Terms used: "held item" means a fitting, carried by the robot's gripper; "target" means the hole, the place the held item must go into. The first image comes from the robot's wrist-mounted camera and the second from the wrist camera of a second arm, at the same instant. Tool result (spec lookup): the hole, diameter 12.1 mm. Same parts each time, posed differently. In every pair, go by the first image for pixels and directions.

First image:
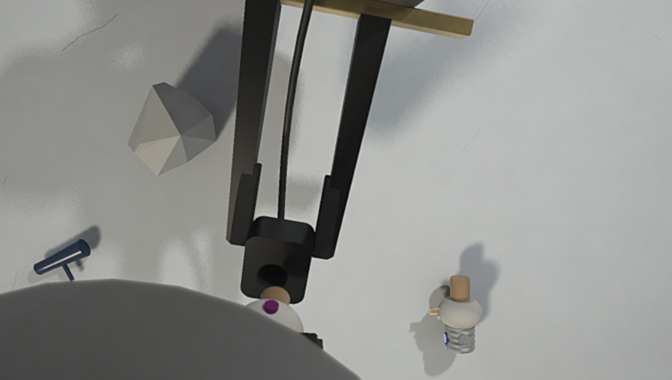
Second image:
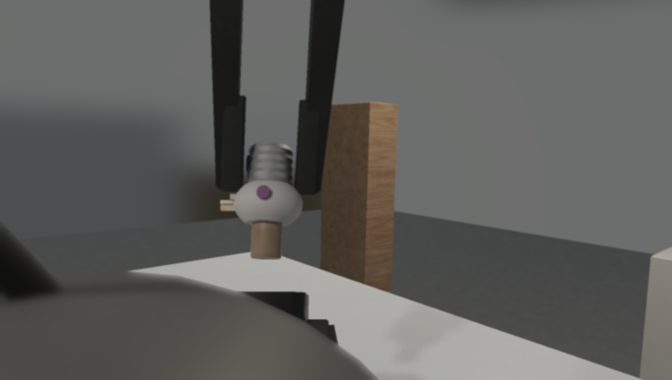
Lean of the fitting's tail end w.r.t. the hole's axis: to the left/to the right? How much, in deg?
left, 1°
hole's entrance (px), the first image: (272, 277)
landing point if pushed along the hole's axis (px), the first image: (279, 278)
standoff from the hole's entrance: 1.2 cm

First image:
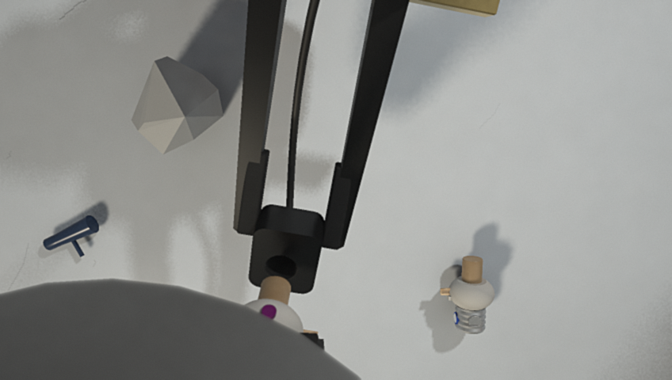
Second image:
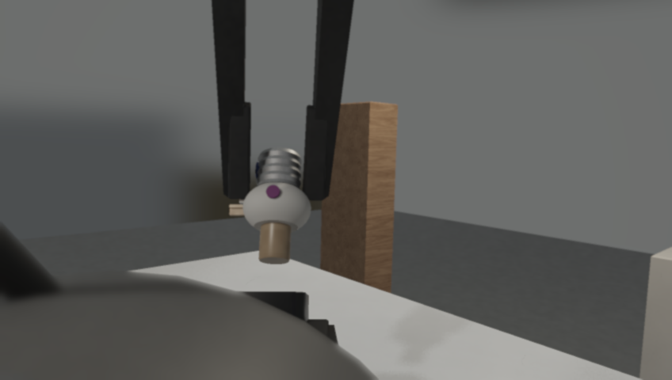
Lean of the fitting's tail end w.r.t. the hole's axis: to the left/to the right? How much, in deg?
0°
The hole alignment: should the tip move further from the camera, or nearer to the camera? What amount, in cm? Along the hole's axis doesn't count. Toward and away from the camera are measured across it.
further, 0.1 cm
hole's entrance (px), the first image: (281, 268)
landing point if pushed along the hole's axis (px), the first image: (280, 265)
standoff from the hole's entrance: 1.1 cm

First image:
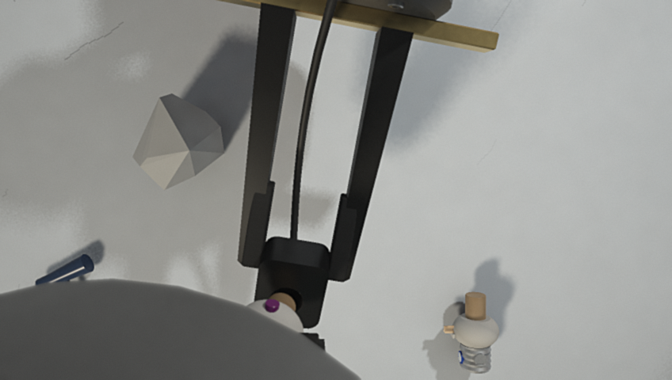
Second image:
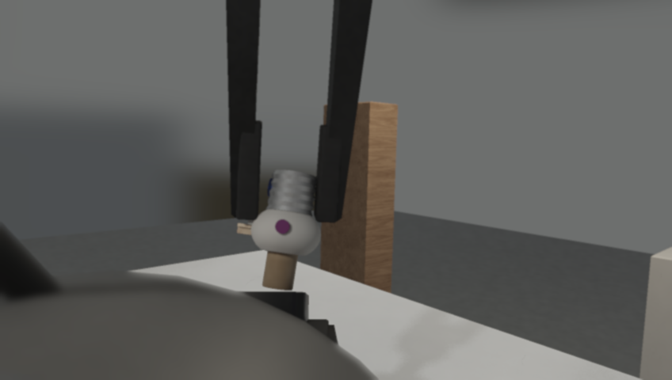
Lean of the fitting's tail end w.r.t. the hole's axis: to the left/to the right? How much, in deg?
left, 8°
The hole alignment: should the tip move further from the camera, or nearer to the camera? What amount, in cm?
0.0 cm
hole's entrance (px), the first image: (286, 301)
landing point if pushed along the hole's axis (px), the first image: (282, 301)
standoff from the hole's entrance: 0.2 cm

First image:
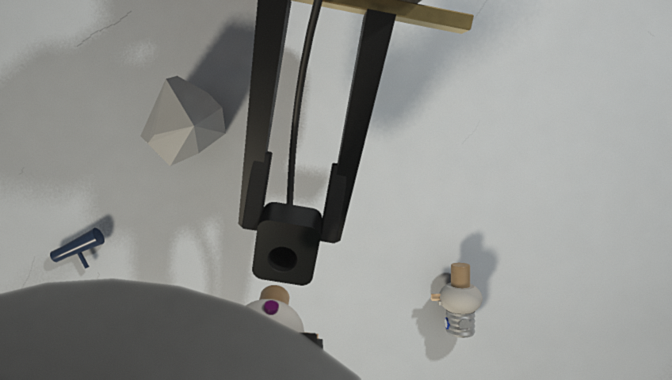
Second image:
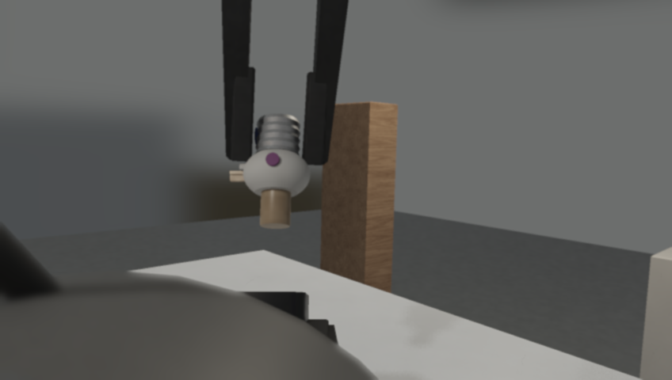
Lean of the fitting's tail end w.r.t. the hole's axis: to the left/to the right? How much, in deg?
0°
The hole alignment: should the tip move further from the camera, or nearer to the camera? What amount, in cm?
0.0 cm
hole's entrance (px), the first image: (282, 259)
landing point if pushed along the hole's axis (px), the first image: (282, 259)
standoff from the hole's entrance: 2.3 cm

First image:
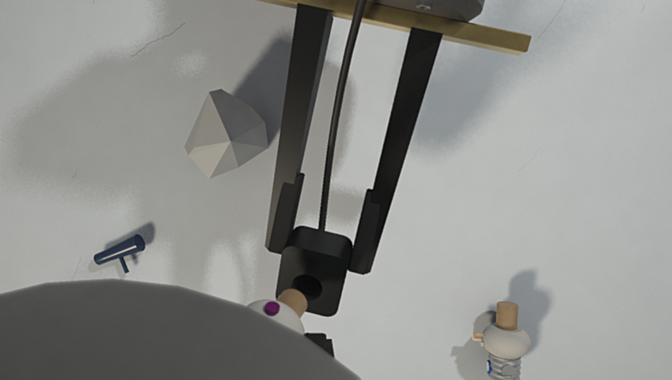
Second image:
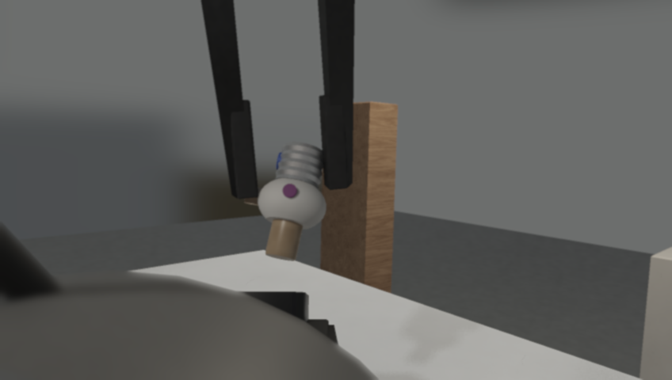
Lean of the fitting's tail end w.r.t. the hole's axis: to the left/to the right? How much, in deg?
left, 11°
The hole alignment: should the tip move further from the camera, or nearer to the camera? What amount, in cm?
further, 0.2 cm
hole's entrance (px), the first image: (306, 288)
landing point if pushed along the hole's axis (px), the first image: (301, 281)
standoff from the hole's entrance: 1.2 cm

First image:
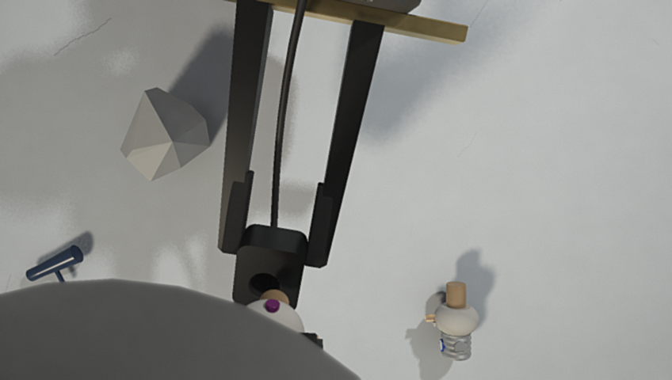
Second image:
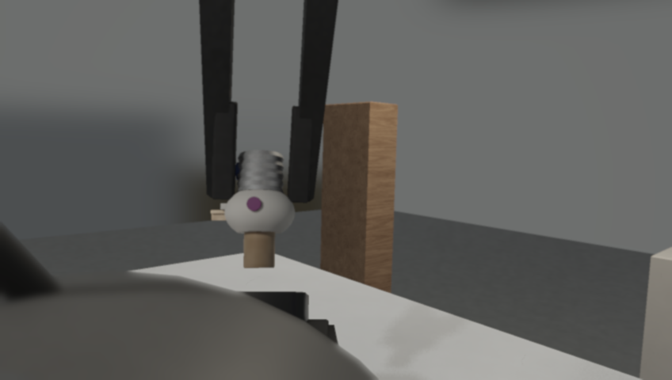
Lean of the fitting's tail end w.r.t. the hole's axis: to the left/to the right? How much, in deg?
0°
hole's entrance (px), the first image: (264, 286)
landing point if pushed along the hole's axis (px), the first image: (277, 286)
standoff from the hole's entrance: 0.9 cm
